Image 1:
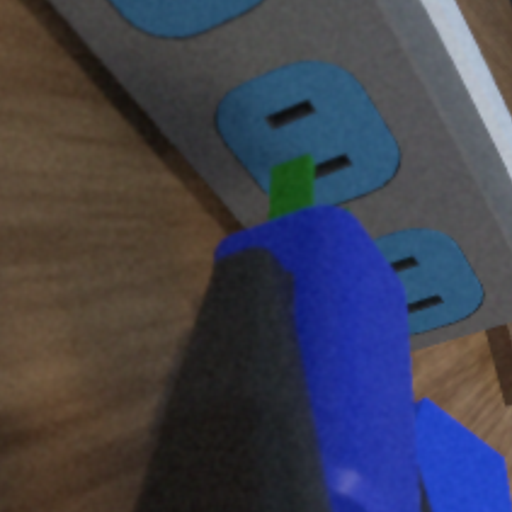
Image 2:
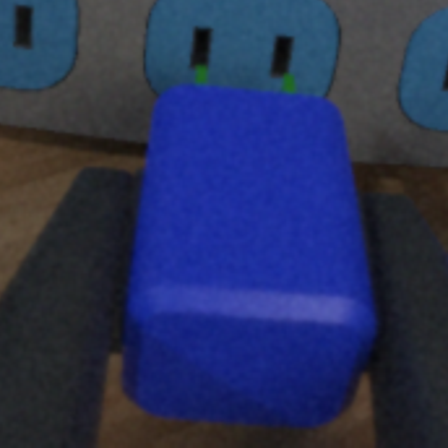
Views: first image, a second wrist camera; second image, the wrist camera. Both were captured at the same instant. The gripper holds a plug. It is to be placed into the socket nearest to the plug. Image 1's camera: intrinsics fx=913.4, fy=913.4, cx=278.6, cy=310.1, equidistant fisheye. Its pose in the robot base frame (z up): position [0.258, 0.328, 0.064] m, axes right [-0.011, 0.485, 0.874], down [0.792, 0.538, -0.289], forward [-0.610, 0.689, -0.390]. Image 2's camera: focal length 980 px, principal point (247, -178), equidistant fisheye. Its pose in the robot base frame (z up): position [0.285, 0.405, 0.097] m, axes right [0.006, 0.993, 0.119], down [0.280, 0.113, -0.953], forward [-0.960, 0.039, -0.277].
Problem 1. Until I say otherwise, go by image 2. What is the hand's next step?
It's lined up and straight, so push it straight in.
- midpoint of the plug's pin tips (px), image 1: (312, 188)
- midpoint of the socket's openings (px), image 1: (309, 141)
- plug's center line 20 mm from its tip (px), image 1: (312, 293)
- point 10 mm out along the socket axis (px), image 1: (310, 186)
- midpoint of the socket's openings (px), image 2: (241, 53)
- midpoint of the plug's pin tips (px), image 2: (243, 87)
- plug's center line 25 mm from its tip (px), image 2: (243, 192)
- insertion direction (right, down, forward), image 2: [-0.01, -0.28, 0.96]
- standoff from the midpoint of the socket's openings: 10.5 mm
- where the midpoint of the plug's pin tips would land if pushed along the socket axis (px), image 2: (243, 52)
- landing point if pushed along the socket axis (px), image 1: (311, 142)
